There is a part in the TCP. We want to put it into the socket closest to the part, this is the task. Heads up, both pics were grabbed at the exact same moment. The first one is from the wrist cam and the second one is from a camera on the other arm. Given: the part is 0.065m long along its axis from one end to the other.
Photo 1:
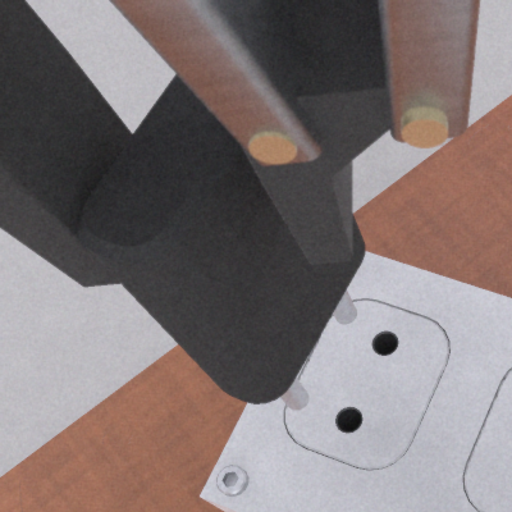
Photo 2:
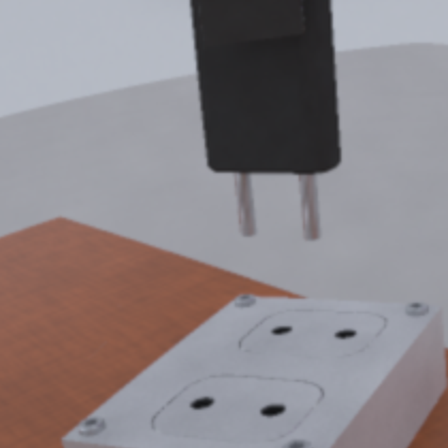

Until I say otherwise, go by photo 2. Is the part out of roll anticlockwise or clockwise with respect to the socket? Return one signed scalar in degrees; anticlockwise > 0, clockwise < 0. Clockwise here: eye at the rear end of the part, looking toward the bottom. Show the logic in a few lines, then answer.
Across its bottom, its midline runs from (242, 234) to (320, 239)
Matched to the socket, that would run from (241, 235) to (320, 238)
So it's rolled about 2° clockwise
Answer: -2
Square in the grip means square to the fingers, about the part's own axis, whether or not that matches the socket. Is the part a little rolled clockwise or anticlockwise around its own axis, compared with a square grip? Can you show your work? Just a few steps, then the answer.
Across its bottom, its midline runs from (242, 234) to (320, 239)
Square in the fingers, that would run from (235, 241) to (324, 232)
So it's rolled about 28° clockwise
Answer: Clockwise
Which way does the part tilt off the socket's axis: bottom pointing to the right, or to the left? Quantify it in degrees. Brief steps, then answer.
Bottom at (280, 236)
30 mm back along its center line: (269, 123)
If it were straight, that would be at (265, 124)
The difference has a component of 4.4 px to the right
At about 4.05 px/mm, that's 4.4 / 4.05 = 1.1 mm
Its rear end leans asin(1.1 / 30) = 2° that way, so its bottom points to the left
Answer: Left, 2 degrees
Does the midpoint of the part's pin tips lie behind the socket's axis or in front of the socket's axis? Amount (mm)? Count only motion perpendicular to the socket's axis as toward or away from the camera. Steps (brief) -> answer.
Photo 2: bottom at (280, 236), socket at (313, 332)
Photo 1: bottom at (322, 357), socket at (367, 381)
Let g be the gap along the axis, d the offset away from photo 2's camera, and s the offset to the right in photo 2
s ≈ -5.2 mm
In photo 2 it looks 25.8 mm out along the axis: 0.92 g + 0.38 d = 25.8
In photo 1 it looks -4.6 mm across the axis (right is positive): -0.9 d + 0.44 s = -4.6
Solving: g = 27.0 mm, d = 2.6 mm
Answer: Behind, 2.6 mm
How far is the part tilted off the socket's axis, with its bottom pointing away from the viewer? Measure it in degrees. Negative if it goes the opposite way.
+1
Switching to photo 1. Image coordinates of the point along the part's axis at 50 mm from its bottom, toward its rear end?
(227, 205)
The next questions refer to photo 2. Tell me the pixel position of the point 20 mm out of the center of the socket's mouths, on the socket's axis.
(303, 262)
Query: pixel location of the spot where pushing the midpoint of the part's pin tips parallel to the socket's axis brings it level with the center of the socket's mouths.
(293, 331)
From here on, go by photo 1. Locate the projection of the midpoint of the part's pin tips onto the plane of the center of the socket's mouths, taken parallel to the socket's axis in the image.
(357, 404)
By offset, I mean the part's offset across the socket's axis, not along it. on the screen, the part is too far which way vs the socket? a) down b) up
a
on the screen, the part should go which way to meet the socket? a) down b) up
b
